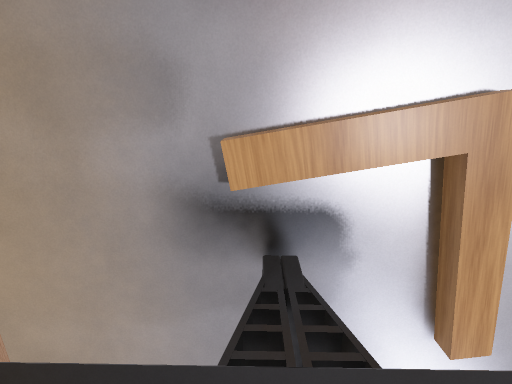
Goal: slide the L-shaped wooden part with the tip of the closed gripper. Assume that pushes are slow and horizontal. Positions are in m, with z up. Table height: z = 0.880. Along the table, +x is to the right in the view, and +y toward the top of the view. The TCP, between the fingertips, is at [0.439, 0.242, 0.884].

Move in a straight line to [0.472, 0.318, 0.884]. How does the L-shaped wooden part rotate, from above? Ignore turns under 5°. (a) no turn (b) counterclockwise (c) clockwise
c

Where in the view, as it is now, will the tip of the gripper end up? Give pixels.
[386, 66]

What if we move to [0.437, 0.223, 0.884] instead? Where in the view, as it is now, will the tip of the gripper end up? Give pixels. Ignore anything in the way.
[274, 303]

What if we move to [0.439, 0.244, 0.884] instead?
[280, 262]
